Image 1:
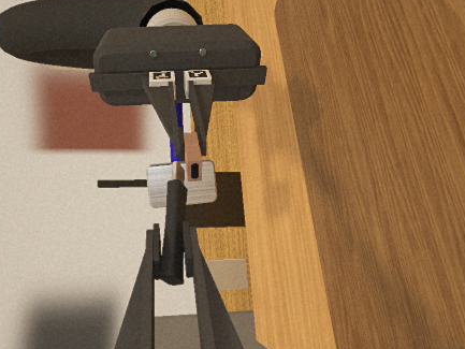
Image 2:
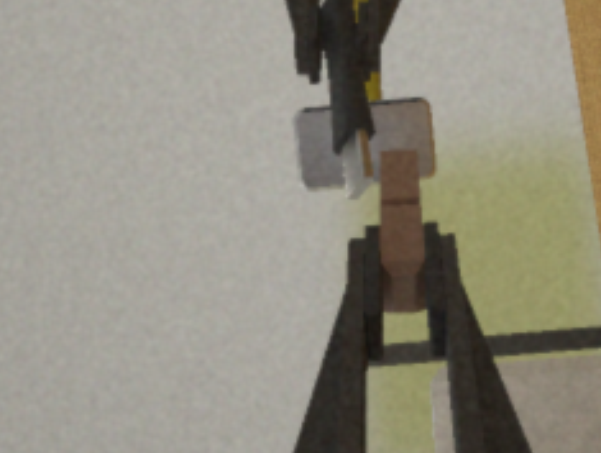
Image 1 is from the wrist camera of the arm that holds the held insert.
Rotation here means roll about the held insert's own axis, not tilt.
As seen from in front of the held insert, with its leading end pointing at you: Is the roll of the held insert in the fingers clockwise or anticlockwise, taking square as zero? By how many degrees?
28° clockwise
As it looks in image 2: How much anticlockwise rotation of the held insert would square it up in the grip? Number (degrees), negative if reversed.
28
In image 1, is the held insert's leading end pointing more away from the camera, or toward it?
away
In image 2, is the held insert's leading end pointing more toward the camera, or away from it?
toward
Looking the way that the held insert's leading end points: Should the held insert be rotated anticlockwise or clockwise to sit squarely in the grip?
clockwise
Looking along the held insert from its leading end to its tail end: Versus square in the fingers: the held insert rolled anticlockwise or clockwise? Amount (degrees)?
28° clockwise
